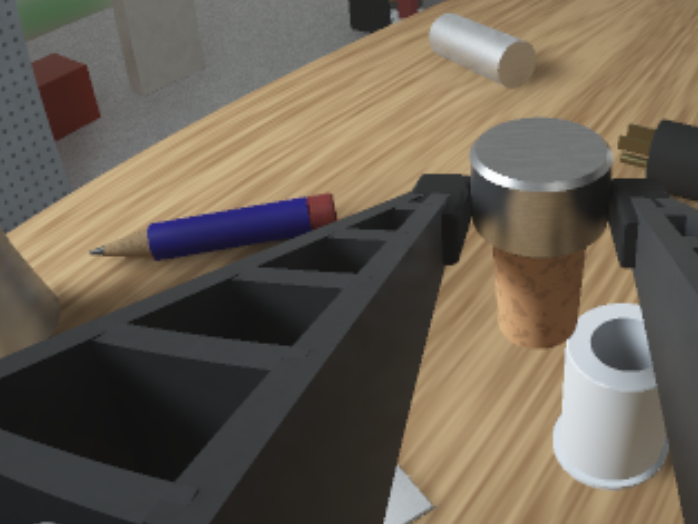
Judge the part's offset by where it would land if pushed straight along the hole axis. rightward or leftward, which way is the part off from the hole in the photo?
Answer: leftward
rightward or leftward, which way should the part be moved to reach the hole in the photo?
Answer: rightward
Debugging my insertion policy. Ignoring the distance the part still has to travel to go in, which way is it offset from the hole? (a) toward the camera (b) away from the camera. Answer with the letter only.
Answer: a
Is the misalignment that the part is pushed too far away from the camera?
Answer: No
